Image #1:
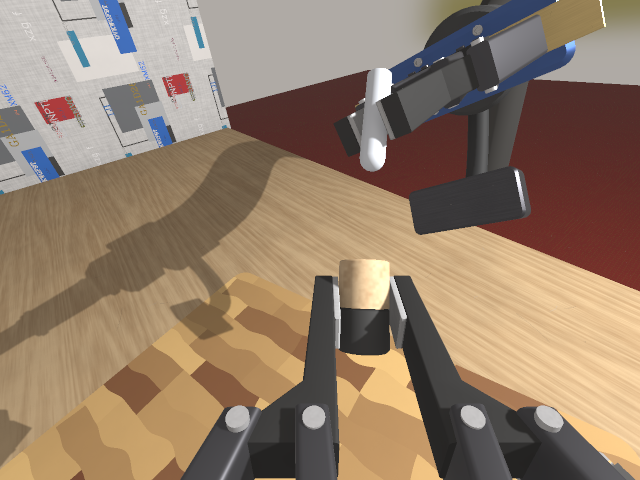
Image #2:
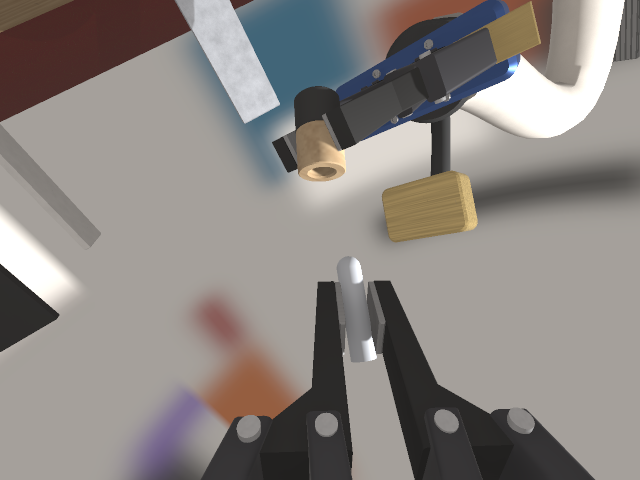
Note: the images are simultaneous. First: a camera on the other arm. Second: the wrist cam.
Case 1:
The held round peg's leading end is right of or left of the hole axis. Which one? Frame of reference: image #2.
Right
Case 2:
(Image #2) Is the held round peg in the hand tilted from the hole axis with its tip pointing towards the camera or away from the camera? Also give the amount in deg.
1.3 deg away
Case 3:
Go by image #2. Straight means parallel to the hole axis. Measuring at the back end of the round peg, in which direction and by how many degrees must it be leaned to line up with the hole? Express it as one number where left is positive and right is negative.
+4.3°
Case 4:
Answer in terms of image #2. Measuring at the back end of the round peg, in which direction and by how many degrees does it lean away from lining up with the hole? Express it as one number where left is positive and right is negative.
-4.3°
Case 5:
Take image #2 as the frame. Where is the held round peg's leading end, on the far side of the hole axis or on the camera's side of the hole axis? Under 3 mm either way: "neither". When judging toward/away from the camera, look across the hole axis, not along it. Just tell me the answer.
Far side
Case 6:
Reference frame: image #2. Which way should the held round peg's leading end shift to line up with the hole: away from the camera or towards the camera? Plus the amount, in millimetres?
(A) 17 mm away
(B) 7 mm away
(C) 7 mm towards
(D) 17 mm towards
C
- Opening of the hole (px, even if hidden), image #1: (364, 261)
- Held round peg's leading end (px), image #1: (371, 170)
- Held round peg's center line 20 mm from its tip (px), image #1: (376, 115)
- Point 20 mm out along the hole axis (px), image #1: (364, 205)
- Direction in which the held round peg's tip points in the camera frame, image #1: [-0.11, 0.98, -0.15]
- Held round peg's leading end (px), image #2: (346, 256)
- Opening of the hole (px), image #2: (322, 173)
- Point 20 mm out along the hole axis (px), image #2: (326, 227)
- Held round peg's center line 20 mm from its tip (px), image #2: (356, 314)
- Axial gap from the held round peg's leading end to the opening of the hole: 30 mm
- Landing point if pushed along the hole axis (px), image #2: (339, 178)
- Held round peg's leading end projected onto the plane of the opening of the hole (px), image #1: (370, 259)
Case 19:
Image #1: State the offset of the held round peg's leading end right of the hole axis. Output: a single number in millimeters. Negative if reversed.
2
